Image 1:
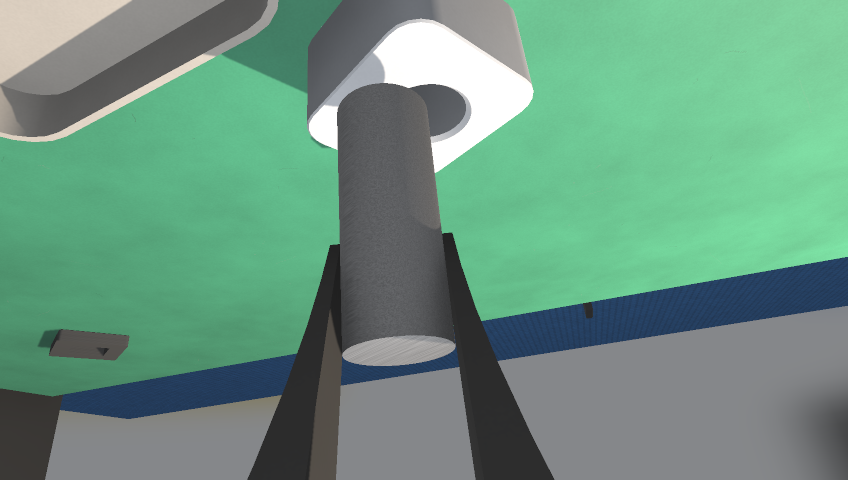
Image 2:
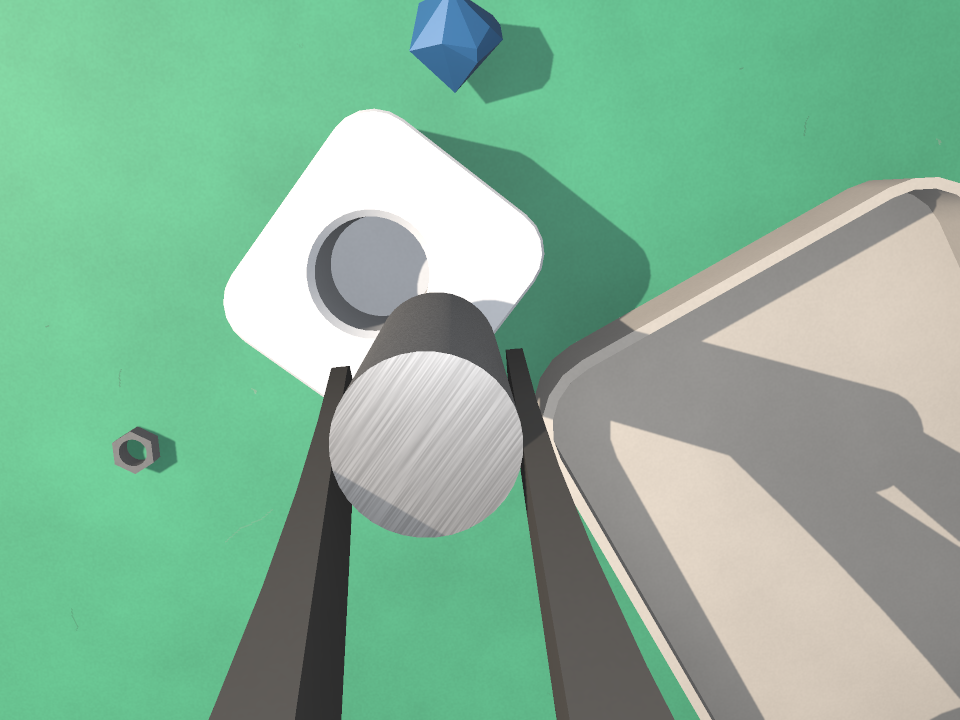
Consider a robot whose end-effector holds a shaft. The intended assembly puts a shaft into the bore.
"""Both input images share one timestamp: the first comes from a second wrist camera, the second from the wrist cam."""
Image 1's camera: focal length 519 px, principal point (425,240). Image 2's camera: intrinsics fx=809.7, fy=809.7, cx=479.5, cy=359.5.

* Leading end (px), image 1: (382,115)
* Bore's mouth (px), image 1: (427,116)
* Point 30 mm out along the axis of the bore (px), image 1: (437,201)
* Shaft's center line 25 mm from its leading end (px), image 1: (388,196)
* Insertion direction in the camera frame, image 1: [-0.09, -0.89, 0.44]
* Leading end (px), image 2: (437,351)
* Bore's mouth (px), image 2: (371,275)
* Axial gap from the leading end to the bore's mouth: 11.2 mm
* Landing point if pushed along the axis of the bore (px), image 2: (438,342)
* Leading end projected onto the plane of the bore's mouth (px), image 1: (380,83)

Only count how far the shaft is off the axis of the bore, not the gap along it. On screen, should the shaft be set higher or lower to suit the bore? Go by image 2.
higher

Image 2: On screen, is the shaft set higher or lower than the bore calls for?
lower
